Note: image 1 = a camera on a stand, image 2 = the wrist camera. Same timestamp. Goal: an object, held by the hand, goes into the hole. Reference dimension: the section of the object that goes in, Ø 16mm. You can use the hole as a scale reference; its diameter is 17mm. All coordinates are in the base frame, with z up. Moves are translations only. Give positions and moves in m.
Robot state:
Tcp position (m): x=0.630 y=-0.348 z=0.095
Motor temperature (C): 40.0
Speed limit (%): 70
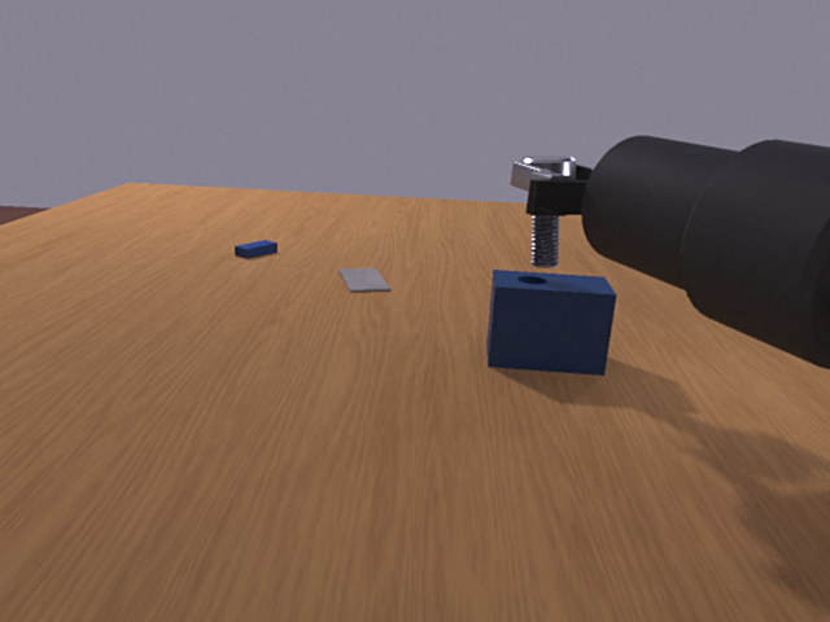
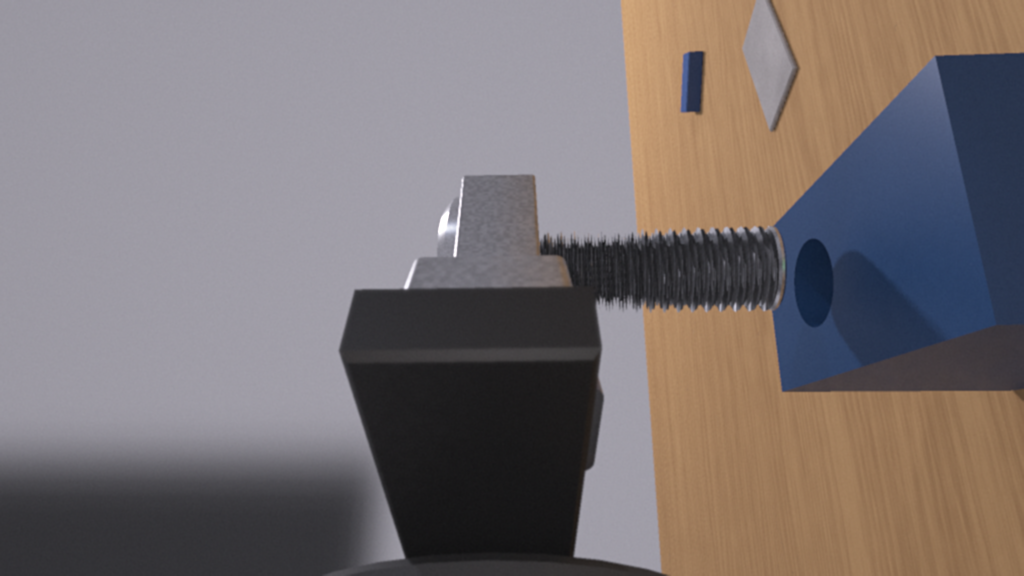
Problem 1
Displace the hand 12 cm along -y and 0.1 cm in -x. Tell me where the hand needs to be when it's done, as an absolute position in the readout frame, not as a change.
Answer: x=0.629 y=-0.468 z=0.095
